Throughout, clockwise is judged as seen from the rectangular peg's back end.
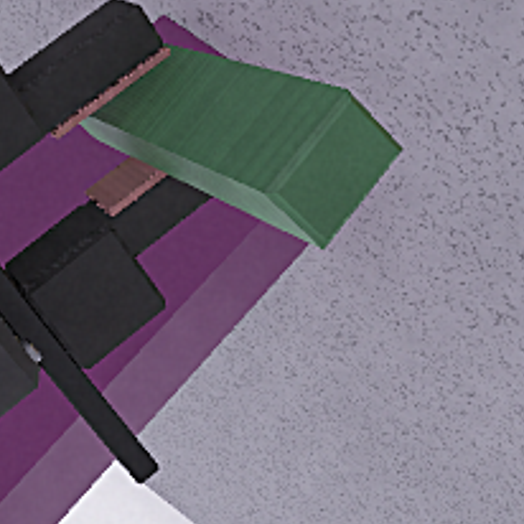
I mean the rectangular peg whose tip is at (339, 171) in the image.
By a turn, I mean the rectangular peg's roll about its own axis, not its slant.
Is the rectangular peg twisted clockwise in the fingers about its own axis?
yes
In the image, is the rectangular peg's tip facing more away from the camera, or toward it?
toward
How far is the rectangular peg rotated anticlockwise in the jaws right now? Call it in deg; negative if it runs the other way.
-13
